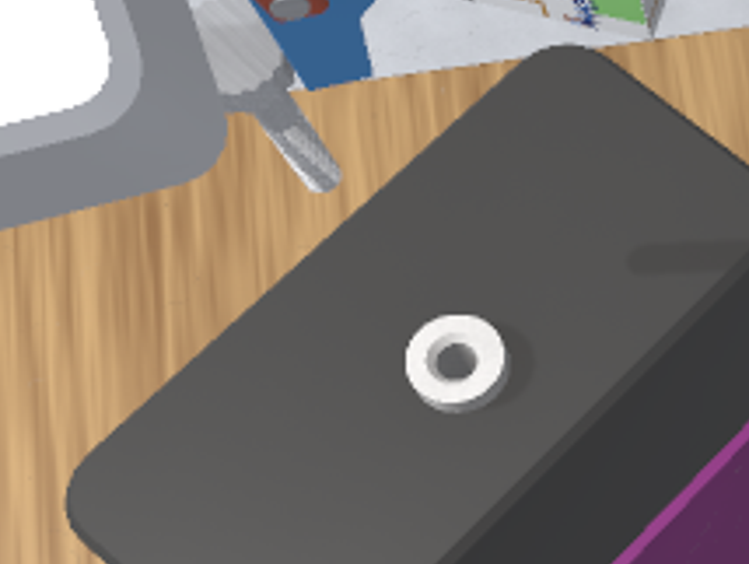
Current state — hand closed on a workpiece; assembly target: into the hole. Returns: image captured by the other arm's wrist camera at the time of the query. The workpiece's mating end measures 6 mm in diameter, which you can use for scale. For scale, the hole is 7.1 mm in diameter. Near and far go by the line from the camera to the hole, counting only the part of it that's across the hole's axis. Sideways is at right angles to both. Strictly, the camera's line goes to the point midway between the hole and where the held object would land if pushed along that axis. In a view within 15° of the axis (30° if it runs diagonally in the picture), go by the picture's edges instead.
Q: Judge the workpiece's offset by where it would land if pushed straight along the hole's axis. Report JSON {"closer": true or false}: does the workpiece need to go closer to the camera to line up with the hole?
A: {"closer": true}
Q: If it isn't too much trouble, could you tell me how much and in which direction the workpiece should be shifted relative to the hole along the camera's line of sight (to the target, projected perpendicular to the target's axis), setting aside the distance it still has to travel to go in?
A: 19 mm toward the camera
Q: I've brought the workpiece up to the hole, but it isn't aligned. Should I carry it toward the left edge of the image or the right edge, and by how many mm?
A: The right edge, 3 mm
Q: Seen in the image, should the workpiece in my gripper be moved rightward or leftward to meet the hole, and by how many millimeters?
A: Rightward, 3 mm
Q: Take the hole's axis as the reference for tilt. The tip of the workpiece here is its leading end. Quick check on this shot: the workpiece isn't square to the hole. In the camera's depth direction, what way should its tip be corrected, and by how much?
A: Toward the camera, 7°
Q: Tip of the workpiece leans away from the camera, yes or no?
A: Yes
